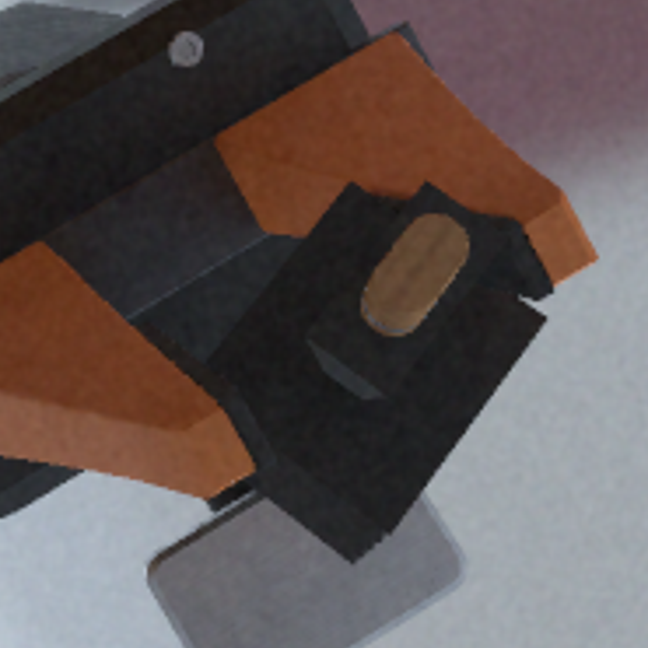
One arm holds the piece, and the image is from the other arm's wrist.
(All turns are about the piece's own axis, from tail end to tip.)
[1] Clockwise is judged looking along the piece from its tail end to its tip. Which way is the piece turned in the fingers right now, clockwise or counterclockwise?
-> clockwise
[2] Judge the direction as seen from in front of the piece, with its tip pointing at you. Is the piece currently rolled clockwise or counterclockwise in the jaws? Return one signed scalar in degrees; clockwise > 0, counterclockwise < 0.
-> -21
